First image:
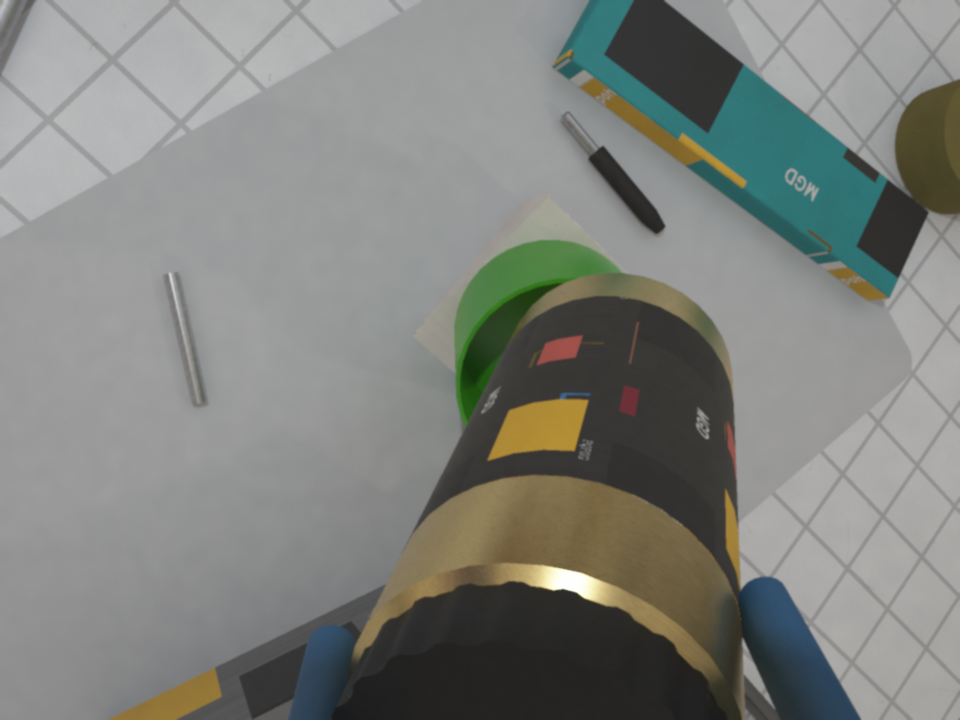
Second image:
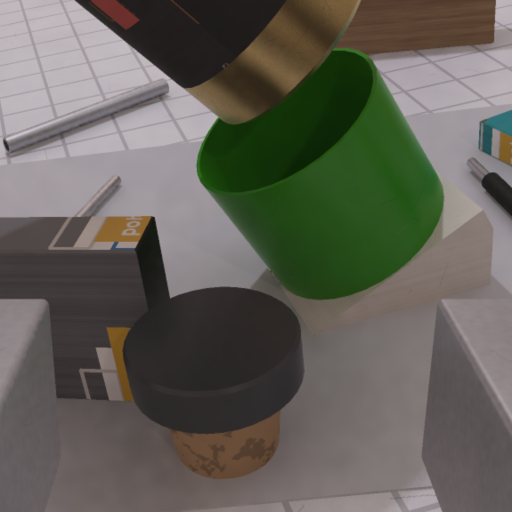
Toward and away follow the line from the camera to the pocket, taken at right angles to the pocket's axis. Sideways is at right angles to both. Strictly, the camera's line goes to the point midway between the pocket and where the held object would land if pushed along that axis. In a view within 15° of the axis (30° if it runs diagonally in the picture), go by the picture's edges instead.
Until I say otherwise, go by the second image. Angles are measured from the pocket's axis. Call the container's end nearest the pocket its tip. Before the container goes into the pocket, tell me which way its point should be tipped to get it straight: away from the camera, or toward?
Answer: Away
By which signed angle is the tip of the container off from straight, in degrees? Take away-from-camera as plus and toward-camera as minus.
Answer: -6°
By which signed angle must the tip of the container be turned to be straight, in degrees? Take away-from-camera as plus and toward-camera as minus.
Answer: +6°
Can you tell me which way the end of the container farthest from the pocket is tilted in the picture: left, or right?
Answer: Left
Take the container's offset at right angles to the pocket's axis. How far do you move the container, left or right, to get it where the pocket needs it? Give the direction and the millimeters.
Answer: 14.7 mm left
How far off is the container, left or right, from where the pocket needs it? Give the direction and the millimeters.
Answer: 14.7 mm right
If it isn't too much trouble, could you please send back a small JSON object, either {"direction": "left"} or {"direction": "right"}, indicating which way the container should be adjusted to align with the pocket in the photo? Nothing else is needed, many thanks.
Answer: {"direction": "left"}
